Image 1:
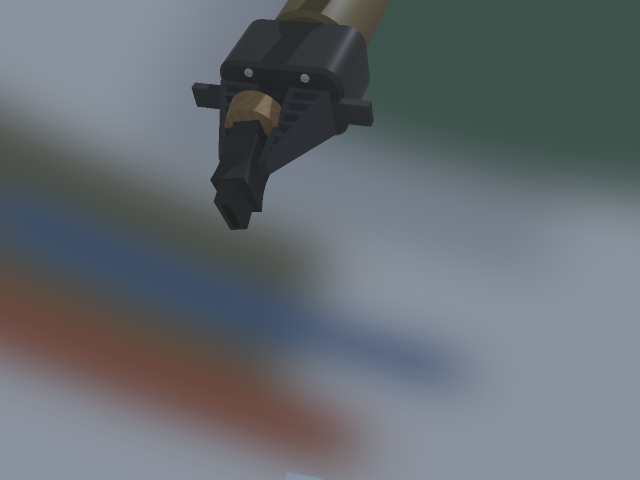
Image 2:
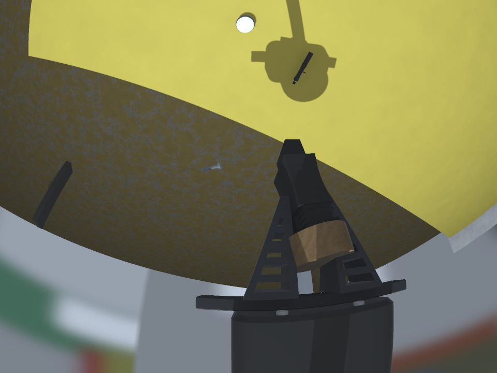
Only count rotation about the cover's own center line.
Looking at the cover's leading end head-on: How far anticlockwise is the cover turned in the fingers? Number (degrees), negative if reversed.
6

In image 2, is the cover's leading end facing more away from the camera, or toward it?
Away

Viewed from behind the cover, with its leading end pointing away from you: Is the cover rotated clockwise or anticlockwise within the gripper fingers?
Clockwise
